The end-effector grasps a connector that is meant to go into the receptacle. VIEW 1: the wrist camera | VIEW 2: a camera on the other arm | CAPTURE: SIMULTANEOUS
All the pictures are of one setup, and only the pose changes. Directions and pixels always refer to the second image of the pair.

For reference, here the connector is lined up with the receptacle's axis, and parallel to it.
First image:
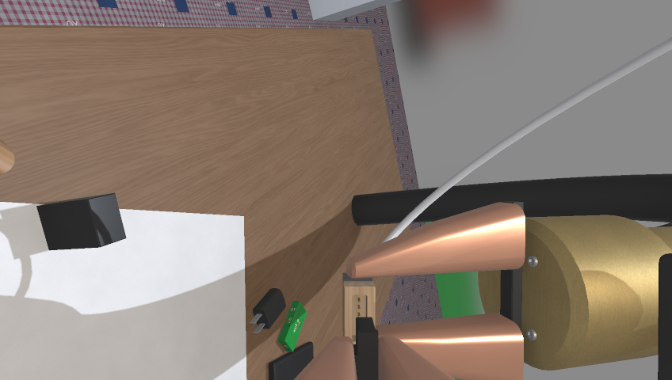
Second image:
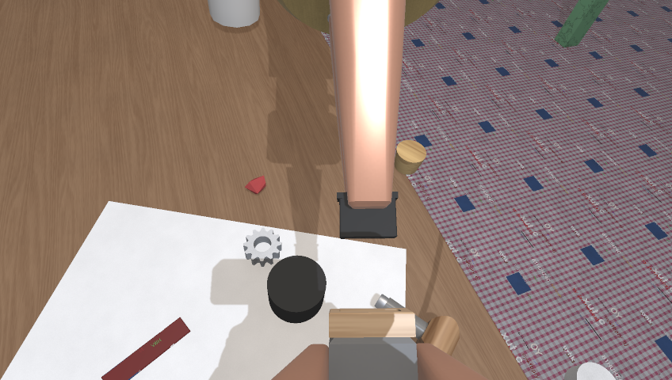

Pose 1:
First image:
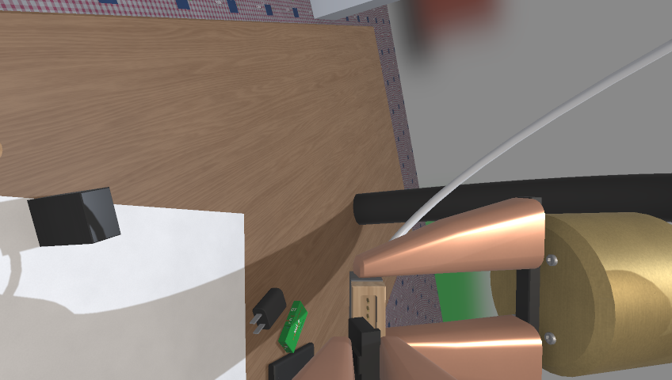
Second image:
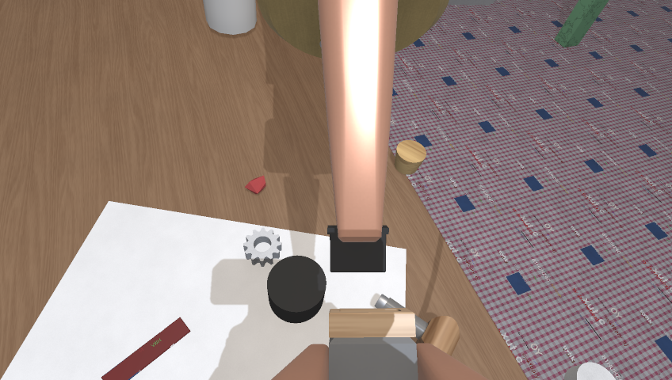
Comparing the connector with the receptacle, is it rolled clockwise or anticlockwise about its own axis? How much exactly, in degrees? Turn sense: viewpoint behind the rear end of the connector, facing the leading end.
0°
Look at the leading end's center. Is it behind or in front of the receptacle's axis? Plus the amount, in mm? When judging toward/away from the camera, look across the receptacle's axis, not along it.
5.2 mm behind
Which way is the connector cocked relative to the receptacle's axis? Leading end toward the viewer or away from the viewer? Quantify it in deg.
15° away
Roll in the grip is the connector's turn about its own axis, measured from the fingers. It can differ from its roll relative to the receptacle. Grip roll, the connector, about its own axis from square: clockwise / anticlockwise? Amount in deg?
0°
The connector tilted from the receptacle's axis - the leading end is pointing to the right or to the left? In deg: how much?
1° left
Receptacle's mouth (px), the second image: (369, 310)

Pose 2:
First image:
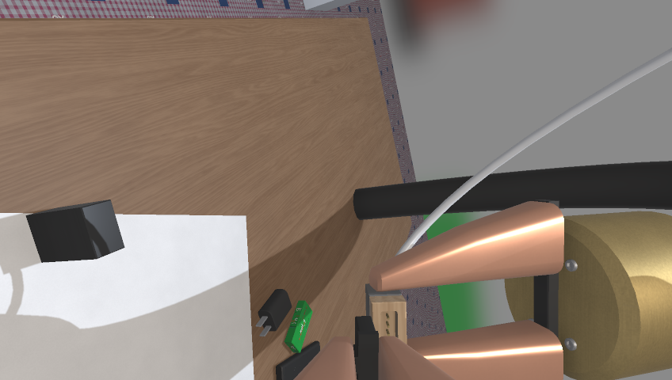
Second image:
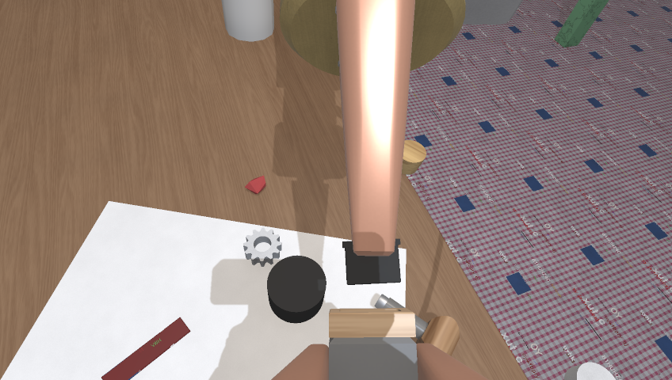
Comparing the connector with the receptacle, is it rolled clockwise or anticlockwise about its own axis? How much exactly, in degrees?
1° clockwise
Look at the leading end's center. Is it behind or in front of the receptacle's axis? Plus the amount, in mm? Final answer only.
10.2 mm behind
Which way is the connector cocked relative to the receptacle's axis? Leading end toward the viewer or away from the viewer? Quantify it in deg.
1° away
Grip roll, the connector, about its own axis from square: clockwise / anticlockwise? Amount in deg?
0°
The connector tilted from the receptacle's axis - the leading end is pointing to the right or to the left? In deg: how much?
2° right
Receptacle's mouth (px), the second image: (369, 310)
